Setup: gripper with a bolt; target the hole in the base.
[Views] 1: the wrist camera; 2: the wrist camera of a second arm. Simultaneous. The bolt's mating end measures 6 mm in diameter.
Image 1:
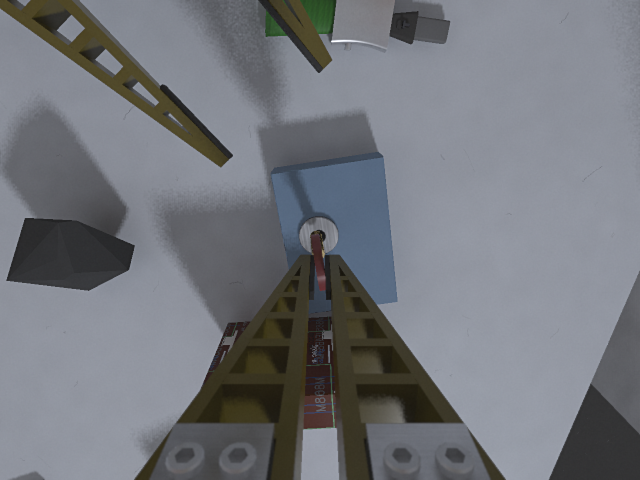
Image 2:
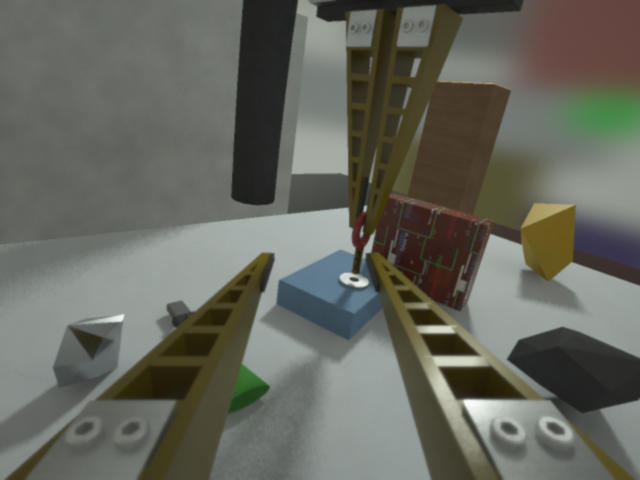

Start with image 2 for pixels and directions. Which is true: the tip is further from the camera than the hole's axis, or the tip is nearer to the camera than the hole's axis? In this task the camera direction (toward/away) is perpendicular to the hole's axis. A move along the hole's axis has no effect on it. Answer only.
Nearer

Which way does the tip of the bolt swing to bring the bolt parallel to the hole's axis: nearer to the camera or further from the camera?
Further

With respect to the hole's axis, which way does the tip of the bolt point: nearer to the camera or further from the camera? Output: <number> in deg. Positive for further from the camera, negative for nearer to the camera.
-4.9
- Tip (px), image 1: (315, 235)
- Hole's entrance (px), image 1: (318, 236)
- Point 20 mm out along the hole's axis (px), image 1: (318, 250)
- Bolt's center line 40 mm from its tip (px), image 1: (320, 272)
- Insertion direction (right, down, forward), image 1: [0.00, -0.33, 0.94]
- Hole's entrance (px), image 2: (354, 279)
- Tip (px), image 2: (355, 273)
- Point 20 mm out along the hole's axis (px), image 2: (359, 252)
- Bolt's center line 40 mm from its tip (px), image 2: (365, 215)
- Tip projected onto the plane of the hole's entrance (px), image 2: (353, 281)
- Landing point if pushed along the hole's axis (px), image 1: (315, 232)

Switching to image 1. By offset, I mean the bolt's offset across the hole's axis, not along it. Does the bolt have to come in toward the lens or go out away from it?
out

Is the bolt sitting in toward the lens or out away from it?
in
